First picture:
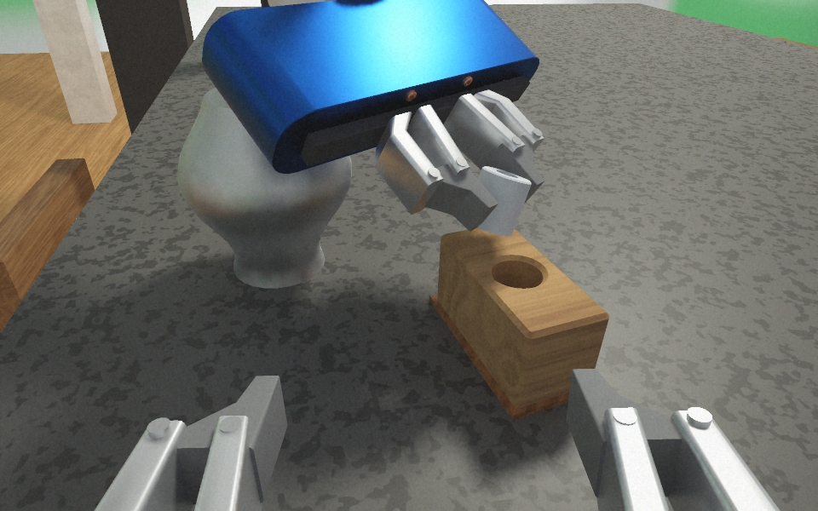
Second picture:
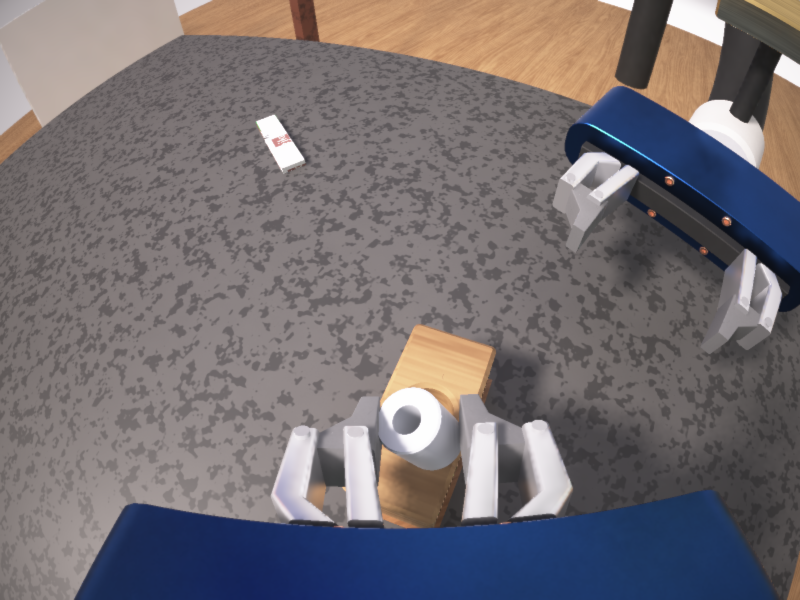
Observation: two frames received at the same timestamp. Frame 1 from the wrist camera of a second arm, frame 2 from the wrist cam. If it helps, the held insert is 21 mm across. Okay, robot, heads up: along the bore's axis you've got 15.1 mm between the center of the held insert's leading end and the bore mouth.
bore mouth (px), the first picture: [517, 270]
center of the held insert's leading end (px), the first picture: [488, 226]
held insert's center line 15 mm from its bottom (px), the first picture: [500, 192]
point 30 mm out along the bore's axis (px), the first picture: [527, 206]
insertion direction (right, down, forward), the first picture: [-0.02, 0.84, 0.54]
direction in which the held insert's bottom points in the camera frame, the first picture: [-0.29, 0.91, 0.30]
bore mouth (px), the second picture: [426, 411]
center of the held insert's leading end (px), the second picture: [433, 440]
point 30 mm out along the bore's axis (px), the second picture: [427, 379]
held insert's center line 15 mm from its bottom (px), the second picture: [417, 427]
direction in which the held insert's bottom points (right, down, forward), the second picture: [0.39, 0.53, 0.75]
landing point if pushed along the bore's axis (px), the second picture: [432, 451]
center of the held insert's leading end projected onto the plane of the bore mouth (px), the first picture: [484, 257]

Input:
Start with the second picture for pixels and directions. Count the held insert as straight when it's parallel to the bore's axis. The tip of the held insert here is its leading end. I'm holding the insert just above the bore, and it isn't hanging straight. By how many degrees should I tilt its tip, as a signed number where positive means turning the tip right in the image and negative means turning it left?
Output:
-21°

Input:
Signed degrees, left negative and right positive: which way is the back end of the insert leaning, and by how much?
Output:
-21°

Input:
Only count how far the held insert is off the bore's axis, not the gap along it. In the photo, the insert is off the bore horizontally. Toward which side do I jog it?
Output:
The left side

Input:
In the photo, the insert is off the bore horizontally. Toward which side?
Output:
The right side

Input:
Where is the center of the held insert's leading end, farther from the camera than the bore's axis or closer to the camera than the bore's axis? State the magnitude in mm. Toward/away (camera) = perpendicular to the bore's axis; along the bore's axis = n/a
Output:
16 mm closer
